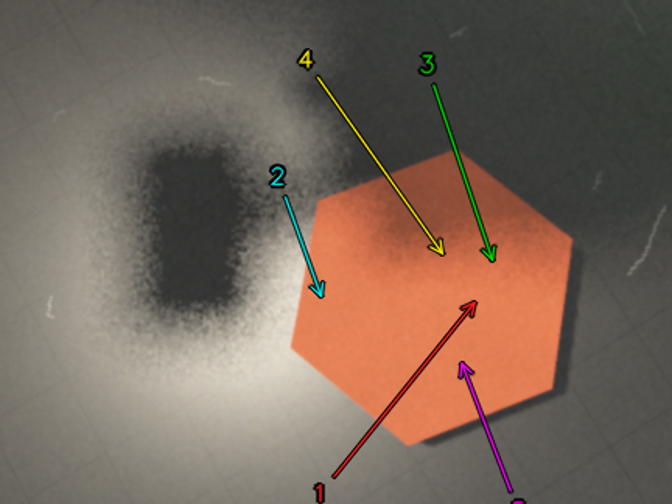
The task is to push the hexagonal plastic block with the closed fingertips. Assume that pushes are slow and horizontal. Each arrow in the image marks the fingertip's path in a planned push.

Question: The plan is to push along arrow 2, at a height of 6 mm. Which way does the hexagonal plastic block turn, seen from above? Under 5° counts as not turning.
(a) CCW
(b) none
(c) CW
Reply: a

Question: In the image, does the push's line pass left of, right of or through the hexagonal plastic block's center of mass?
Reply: Left of it

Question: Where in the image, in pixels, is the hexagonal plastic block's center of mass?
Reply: [434, 296]

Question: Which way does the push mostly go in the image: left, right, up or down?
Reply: down
